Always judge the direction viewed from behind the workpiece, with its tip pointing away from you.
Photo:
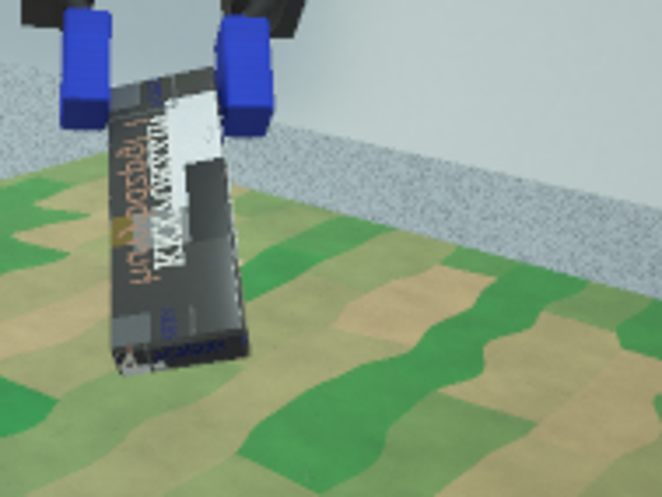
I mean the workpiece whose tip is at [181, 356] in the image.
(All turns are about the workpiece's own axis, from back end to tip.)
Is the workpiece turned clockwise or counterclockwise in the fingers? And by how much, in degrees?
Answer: 18° clockwise
